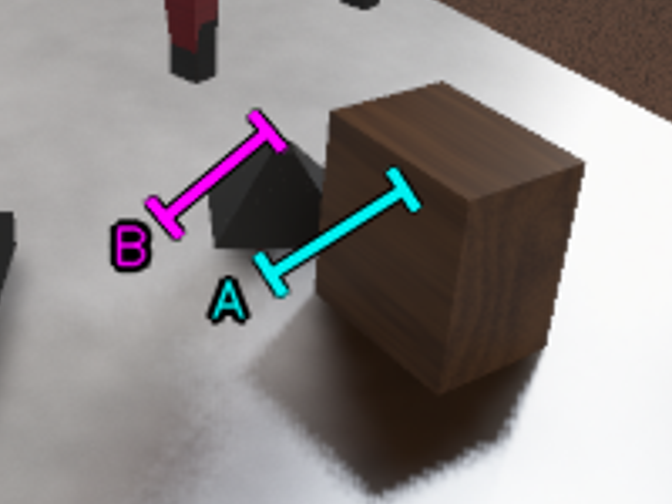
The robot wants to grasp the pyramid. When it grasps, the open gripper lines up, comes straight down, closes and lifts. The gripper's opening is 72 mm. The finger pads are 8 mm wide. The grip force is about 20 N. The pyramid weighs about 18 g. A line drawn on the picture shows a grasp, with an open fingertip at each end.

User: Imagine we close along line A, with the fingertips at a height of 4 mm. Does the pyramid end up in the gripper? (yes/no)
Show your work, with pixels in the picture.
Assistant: Open fingertips: (270, 274) and (403, 189)
Way in: clear.
The fingers overlap it by 5 mm from their tips.
They meet a corner or a slope.
That's too steep for friction to hold.
Answer: no
